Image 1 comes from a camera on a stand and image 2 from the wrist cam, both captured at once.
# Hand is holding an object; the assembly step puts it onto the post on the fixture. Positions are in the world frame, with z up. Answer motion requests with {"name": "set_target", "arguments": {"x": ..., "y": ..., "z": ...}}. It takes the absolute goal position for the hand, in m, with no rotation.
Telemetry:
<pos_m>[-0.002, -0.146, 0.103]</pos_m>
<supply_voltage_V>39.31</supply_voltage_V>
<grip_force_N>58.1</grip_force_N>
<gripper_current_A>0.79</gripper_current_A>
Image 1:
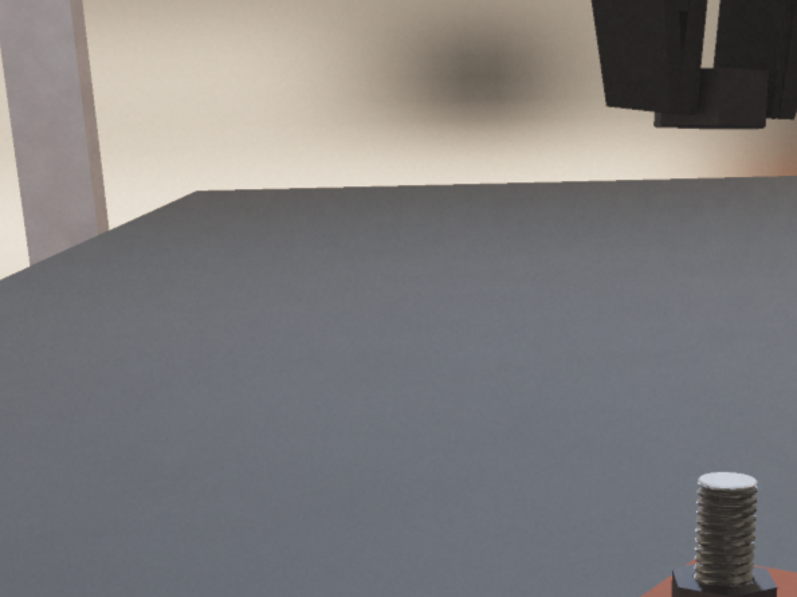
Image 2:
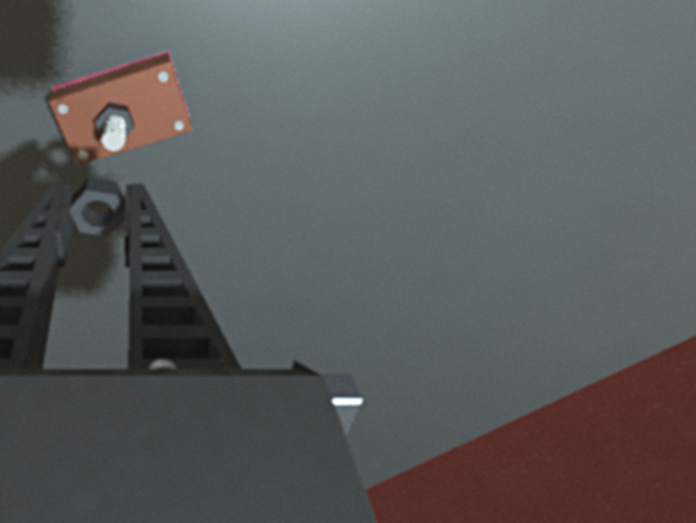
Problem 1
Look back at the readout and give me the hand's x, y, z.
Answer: [-0.002, -0.146, 0.103]
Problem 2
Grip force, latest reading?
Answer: 58.1 N
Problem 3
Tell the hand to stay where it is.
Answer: {"name": "set_target", "arguments": {"x": -0.002, "y": -0.146, "z": 0.103}}
